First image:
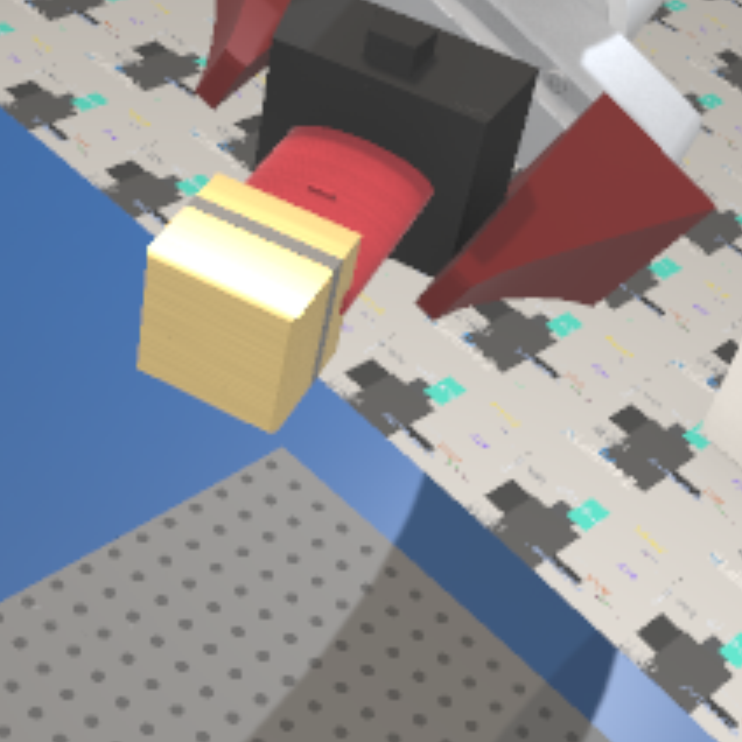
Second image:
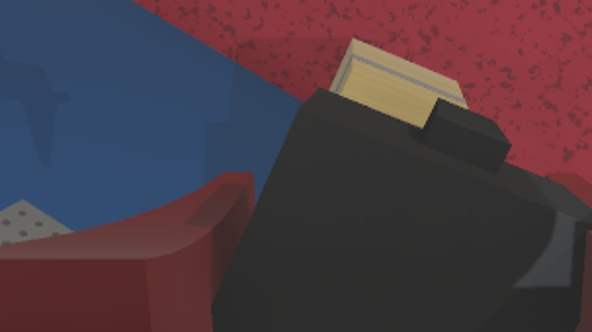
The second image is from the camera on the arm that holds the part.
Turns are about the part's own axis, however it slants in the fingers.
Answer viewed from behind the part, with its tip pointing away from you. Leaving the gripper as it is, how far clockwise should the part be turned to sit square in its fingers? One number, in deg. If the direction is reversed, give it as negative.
-24.3
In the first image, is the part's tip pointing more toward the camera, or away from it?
Toward
